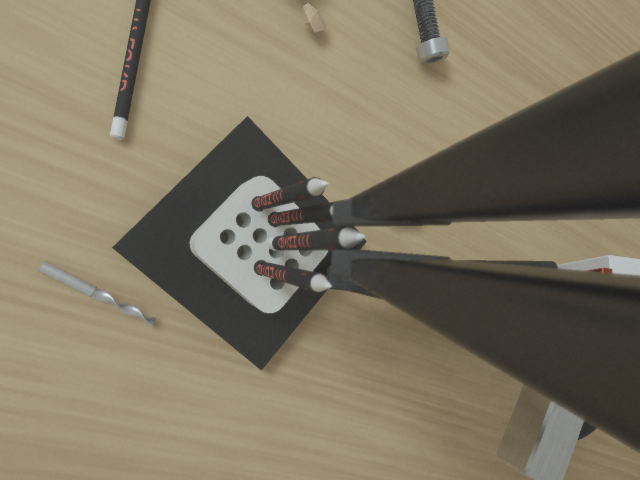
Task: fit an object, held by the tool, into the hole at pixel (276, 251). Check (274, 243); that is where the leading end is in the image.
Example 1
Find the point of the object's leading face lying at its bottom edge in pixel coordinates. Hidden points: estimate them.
(273, 248)
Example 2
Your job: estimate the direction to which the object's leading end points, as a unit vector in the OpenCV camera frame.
[-0.32, 0.03, 0.95]
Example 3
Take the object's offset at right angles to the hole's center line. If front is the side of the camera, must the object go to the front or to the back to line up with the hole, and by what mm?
To the back, 4.5 mm.
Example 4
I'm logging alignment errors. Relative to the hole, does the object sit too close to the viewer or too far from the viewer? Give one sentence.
It sits too close to the viewer.
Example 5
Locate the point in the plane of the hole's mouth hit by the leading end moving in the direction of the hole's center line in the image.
(269, 243)
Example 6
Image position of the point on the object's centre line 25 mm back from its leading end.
(284, 242)
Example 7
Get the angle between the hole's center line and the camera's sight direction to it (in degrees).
16.7
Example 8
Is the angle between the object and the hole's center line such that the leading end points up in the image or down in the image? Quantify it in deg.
1.4 degrees down
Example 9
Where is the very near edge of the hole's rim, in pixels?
(269, 250)
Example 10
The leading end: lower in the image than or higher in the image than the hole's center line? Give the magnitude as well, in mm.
4.4 mm higher
